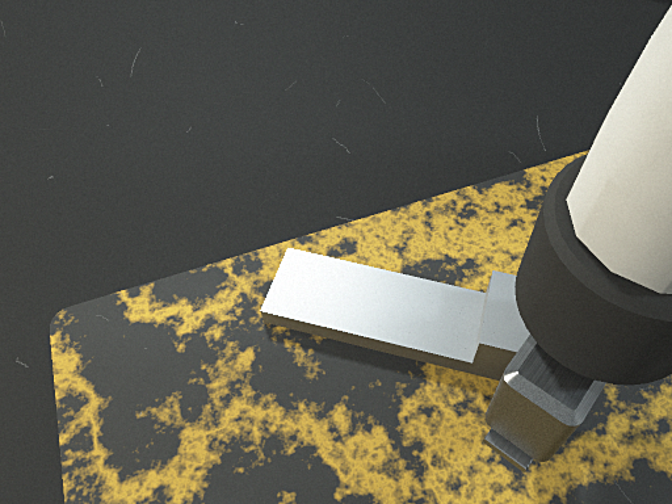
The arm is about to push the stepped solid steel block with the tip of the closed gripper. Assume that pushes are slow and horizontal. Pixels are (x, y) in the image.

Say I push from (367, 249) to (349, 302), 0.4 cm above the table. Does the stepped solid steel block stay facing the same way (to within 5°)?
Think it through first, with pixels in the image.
In the image, it goes mostly down.
The center of mass is at (429, 316). Projected to the push's height, it's at (428, 322).
The push's line passes left of the center of mass.
Pushing down, left of the center of mass, turns it counterclockwise.
Answer: No
